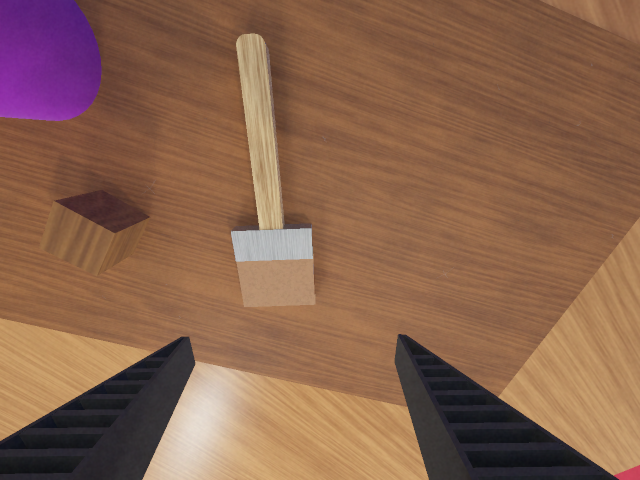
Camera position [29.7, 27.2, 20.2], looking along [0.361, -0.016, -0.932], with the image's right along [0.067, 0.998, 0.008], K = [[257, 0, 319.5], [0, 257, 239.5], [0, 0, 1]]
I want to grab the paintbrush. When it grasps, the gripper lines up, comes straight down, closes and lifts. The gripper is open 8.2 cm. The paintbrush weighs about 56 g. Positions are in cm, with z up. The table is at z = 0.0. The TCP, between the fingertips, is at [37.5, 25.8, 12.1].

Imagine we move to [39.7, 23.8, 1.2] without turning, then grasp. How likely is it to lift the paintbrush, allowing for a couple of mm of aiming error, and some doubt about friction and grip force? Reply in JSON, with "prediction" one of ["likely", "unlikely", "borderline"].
{"prediction": "borderline"}

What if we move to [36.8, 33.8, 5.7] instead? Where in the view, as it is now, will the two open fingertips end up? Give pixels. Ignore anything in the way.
[364, 255] and [496, 254]

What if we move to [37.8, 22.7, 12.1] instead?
[120, 361] and [321, 359]

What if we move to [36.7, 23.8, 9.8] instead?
[170, 303] and [341, 302]

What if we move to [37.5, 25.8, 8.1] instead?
[225, 294] and [375, 292]

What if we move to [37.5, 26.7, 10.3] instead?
[230, 320] and [406, 318]
